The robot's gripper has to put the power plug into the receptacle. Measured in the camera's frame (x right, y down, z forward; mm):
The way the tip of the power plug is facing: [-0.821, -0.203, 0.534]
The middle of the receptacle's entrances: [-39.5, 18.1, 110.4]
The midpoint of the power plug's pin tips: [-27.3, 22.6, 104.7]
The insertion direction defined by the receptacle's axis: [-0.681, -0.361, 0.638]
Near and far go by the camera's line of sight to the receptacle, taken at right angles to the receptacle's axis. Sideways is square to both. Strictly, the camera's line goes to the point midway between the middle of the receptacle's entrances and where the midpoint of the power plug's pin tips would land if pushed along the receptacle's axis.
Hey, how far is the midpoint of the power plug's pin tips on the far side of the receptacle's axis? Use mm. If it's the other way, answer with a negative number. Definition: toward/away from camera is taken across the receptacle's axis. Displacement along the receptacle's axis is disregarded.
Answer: 2.7

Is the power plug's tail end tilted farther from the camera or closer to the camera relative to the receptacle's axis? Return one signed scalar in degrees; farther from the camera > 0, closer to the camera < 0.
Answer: 1

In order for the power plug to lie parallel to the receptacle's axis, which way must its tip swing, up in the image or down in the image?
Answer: Up

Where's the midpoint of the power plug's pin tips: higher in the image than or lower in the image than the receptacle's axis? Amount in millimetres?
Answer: 3.2 mm higher
